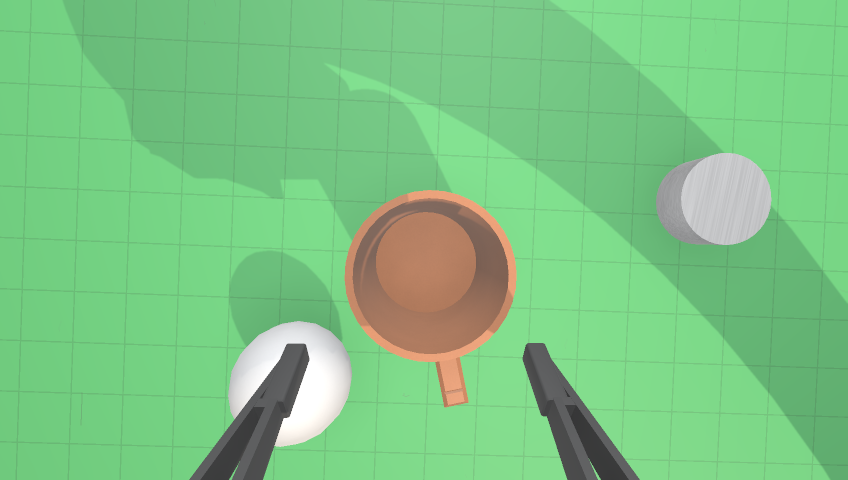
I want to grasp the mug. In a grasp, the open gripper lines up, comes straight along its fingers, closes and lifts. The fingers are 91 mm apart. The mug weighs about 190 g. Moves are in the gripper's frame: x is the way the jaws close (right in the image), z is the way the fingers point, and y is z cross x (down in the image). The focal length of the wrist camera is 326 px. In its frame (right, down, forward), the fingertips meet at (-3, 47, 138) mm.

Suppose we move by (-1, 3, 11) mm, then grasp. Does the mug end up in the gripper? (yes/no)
no

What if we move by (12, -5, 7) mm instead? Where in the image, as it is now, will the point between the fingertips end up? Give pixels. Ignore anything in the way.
(445, 329)

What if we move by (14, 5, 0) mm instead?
(448, 358)
